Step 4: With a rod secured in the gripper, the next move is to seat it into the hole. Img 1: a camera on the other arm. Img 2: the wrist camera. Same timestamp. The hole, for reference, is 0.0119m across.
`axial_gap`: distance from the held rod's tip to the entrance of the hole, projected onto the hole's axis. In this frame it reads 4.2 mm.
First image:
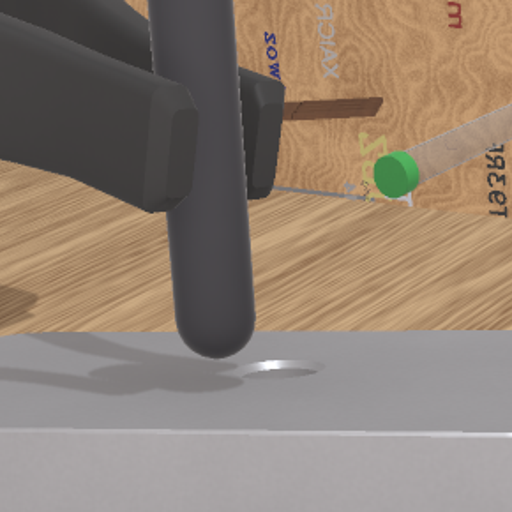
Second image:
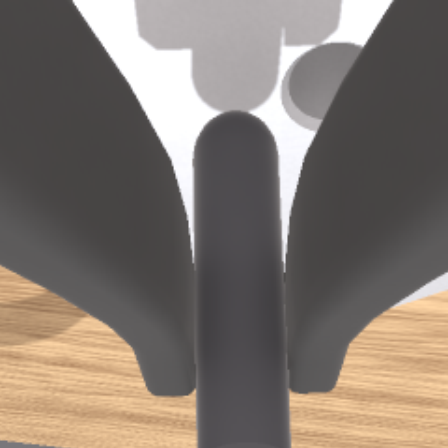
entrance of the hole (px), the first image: (279, 369)
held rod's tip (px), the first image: (218, 357)
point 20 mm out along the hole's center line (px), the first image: (269, 234)
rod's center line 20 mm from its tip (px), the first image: (207, 214)
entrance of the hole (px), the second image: (333, 89)
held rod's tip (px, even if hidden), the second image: (234, 125)
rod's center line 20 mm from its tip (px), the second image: (238, 253)
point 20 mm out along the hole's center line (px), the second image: (340, 216)
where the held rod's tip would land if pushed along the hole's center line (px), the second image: (234, 100)
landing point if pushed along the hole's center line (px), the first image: (221, 386)

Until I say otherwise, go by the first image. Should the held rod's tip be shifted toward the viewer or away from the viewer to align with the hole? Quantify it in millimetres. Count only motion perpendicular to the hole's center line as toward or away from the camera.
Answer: 10.0 mm away

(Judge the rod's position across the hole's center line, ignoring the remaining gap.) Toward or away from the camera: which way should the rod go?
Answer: Away from the camera

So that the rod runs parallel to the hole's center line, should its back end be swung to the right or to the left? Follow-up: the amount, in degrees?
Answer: 0°

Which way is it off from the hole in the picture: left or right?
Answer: Left

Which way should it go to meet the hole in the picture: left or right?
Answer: Right

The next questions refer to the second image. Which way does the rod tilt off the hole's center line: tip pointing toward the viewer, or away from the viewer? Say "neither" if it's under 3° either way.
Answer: neither
